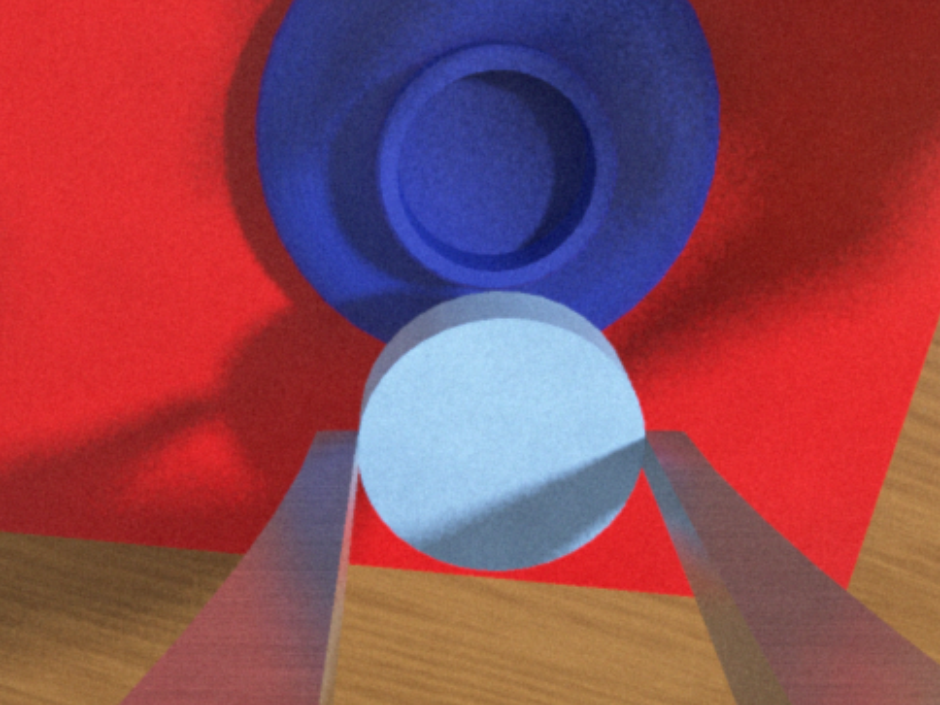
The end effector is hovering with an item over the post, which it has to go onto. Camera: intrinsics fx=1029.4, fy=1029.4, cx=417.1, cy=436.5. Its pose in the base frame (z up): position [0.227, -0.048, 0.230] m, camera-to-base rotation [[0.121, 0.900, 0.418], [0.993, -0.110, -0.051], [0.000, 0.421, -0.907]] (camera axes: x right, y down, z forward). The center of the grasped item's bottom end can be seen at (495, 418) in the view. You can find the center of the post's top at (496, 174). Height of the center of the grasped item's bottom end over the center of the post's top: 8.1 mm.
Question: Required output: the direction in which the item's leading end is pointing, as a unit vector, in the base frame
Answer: [-0.05, 0.00, -1.00]
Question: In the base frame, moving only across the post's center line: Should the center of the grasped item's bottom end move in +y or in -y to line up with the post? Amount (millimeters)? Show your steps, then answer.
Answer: Move right ≈ 8.8 mm, along [-0.13, 0.99, 0.00]
Move away from the camera ≈ -36.9 mm, along [0.99, 0.13, 0.00]
y: 8.8 × 0.99 + -36.9 × 0.13 = 3.9 mm
=> 3.9 mm +y
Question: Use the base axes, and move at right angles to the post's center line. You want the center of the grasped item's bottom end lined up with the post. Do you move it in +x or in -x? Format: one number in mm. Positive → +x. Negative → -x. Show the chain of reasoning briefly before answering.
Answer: Move right ≈ 8.8 mm, along [-0.13, 0.99, 0.00]
Move away from the camera ≈ -36.9 mm, along [0.99, 0.13, 0.00]
x: 8.8 × -0.13 + -36.9 × 0.99 = -37.7 mm
=> -37.7
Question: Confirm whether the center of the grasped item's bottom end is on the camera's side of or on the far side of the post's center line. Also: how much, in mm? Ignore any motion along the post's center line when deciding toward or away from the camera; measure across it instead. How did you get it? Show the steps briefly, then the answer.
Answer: Leading end at (495, 418), post at (496, 174)
Gap along the axis ≈ 8.1 mm
Pushed straight on, it lands at (492, 399)
Its miss has a component of 216.9 px away from the camera
Scale that way ≈ 5.88 px/mm
Offset = 216.9 / 5.88 = 36.9 mm
=> 36.9 mm to the far side
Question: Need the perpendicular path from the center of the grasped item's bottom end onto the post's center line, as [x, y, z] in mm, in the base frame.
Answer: [-37.7, 4.1, 0.0]
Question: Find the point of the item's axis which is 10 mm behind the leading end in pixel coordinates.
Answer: (500, 447)
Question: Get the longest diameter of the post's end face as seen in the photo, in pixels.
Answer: 239
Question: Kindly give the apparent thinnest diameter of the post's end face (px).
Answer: 230
